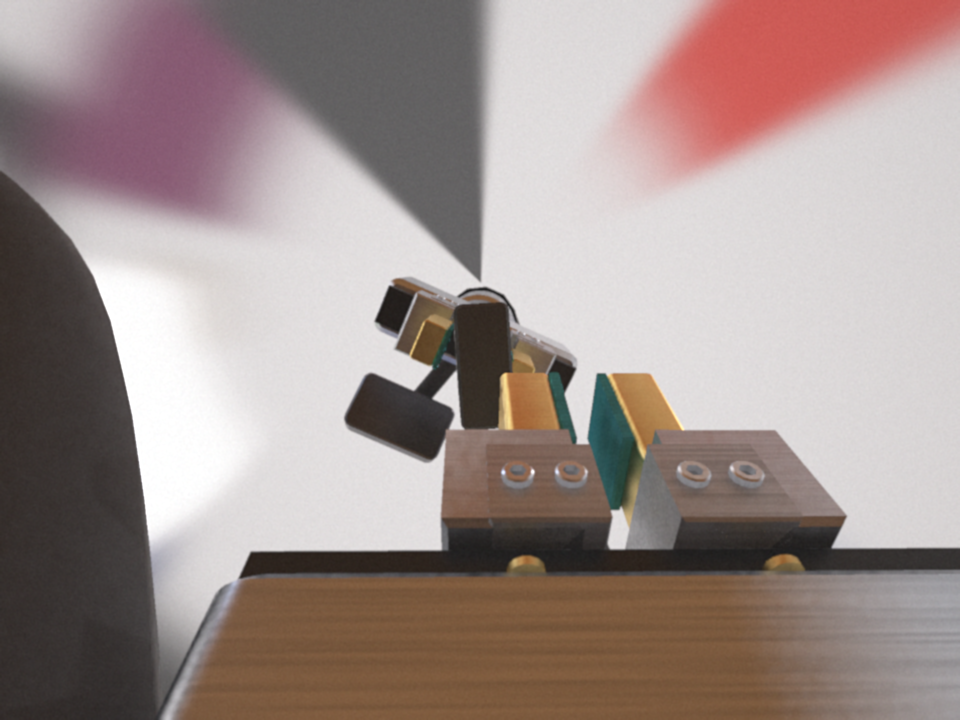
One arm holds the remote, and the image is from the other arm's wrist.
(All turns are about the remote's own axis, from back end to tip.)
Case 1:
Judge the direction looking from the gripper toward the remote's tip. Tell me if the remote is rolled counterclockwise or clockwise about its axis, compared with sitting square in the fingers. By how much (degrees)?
27° clockwise
